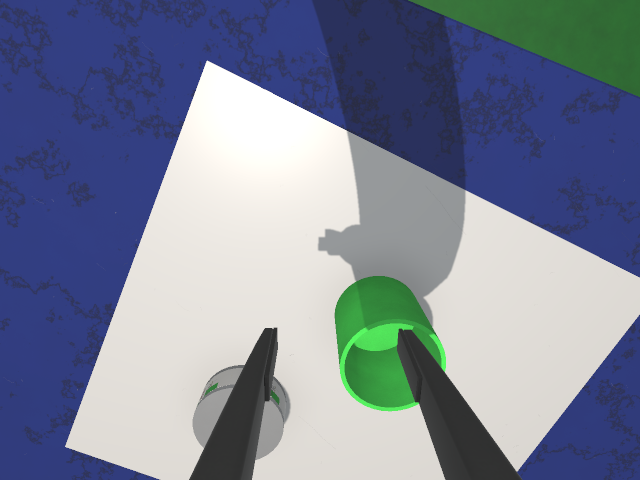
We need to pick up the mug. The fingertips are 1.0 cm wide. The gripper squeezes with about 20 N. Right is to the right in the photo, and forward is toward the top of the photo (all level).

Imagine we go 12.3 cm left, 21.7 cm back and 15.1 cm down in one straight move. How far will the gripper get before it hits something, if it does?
All the way
